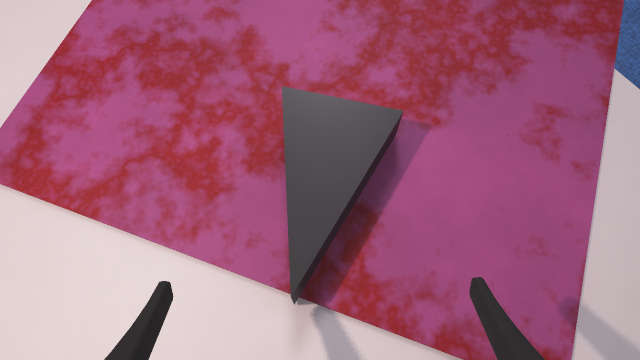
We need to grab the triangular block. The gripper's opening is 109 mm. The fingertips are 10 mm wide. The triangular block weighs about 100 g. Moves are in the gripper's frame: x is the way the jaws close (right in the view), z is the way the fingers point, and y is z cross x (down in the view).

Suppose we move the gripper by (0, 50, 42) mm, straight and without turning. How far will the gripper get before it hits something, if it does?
All the way
